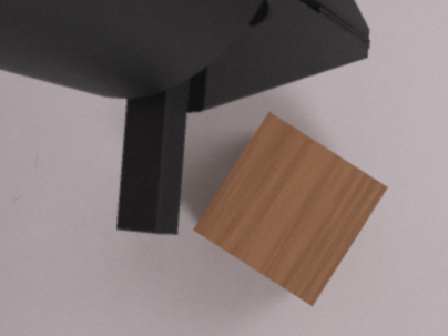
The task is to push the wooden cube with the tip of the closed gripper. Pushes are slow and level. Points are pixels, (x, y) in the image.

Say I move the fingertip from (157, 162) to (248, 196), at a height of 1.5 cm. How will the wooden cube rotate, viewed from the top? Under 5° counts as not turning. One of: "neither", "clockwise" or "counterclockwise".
neither
